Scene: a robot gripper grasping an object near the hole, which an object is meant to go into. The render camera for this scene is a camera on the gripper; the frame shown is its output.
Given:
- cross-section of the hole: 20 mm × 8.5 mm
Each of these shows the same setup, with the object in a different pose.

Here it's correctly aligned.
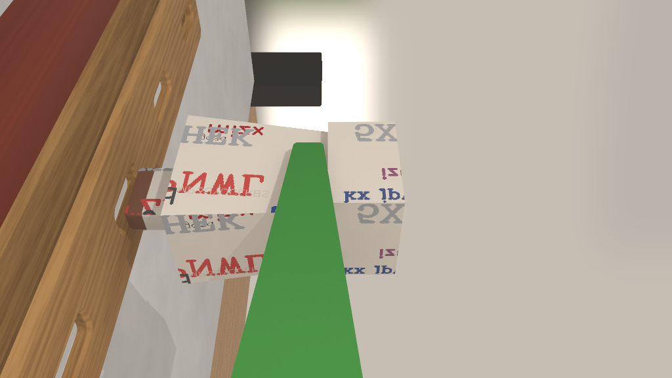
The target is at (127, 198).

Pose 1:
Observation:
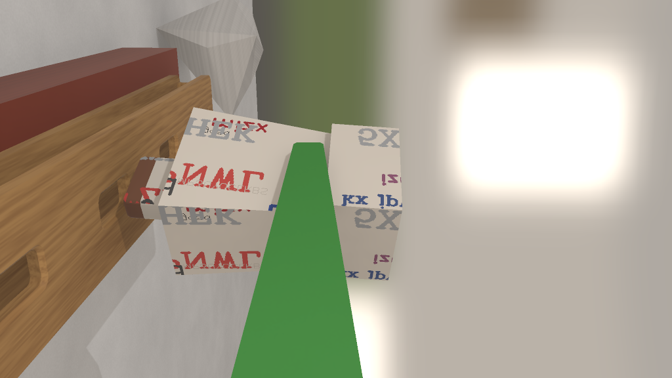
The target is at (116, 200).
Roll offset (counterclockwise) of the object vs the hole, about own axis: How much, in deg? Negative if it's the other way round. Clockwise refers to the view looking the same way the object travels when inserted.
27
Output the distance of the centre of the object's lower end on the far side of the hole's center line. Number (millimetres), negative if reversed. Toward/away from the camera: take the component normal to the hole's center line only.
6.5
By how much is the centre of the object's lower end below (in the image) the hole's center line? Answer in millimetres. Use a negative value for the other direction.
-4.1
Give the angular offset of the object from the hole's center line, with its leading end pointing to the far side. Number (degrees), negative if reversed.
-1
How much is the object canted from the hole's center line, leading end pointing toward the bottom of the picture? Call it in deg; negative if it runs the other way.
-3
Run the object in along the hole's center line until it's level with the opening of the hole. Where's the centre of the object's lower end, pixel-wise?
(125, 186)

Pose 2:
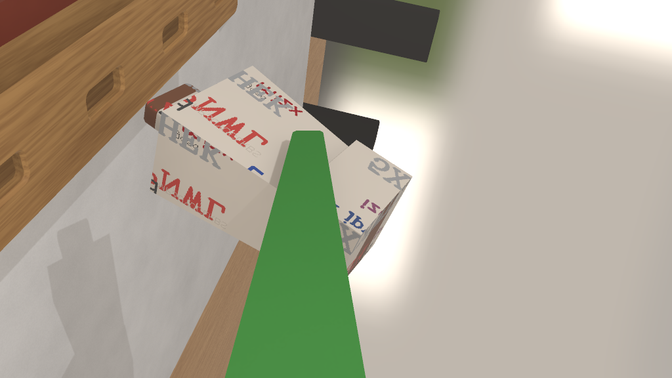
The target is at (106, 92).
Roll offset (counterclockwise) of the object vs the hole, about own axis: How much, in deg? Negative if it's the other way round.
-1
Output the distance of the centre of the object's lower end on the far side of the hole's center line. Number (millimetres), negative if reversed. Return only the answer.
-0.5
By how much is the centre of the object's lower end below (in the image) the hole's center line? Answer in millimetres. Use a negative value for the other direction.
-1.7
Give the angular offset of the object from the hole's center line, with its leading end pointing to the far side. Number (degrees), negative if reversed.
9
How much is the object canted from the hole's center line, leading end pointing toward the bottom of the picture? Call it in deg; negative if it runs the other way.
-19
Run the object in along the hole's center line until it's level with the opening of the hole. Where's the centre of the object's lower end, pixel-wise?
(106, 86)

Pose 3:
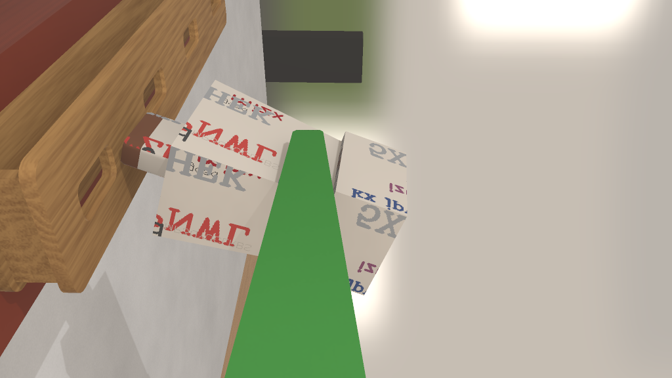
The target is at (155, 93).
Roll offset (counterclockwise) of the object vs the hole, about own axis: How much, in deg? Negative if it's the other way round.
0
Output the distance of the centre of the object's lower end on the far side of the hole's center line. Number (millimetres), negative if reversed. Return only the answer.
-24.2
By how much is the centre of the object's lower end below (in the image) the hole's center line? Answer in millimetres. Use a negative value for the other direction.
12.6
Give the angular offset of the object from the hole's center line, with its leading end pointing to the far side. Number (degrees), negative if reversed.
-5
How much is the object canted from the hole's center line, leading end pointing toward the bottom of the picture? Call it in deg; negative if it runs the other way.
-19
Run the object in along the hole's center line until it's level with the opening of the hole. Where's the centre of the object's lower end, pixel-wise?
(128, 136)

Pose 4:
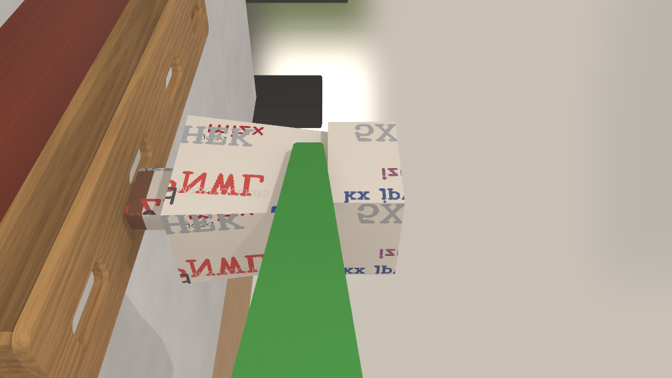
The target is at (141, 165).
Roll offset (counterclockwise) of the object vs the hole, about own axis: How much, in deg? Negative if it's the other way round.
3
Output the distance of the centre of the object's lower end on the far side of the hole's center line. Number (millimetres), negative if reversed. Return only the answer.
-9.9
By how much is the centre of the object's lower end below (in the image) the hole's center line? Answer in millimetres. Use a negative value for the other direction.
9.6
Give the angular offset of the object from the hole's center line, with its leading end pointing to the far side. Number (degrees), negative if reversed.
0
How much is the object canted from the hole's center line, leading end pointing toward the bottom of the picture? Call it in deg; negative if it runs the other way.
0
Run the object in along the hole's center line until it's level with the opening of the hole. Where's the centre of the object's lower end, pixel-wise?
(130, 198)
